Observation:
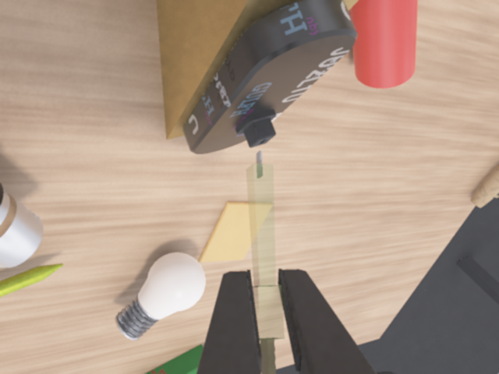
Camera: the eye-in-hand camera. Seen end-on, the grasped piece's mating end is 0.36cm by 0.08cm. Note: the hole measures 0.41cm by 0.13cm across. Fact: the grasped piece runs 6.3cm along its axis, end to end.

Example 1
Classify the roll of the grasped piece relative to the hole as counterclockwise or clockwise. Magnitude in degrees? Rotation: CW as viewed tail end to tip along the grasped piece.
Hard to tell from this view: probably between 29° clockwise and 9° counterclockwise. I'd look again from closer, or from another side.

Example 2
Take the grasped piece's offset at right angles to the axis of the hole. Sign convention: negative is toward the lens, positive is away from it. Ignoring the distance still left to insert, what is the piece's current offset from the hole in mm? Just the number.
-2.9

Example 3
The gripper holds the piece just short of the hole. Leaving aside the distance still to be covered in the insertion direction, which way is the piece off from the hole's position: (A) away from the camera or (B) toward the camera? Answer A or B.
B

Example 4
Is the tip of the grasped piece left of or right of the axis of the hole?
Left

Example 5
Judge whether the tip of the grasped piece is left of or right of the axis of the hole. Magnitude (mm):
Left, 2.2 mm

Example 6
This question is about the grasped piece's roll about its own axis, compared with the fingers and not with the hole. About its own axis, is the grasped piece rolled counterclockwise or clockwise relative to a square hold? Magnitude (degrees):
Can't tell exactly from this view: somewhere between 24° clockwise and 14° counterclockwise. A closer look or another angle would help.

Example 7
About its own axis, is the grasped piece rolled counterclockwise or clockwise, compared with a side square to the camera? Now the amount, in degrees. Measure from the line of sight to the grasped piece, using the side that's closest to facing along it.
Unclear from this view: probably between 50° clockwise and 12° clockwise. I'd look again from closer, or from another side.

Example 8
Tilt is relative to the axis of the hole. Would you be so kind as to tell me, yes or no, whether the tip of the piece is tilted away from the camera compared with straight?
Yes

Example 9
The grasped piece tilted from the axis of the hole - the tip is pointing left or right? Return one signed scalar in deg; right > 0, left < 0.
+17
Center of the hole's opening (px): (263, 141)
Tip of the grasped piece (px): (258, 152)
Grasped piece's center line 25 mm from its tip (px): (262, 237)
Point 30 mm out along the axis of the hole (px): (299, 236)
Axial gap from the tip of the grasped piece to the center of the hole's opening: 2.9 mm
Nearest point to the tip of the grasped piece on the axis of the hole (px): (266, 150)
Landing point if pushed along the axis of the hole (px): (255, 142)
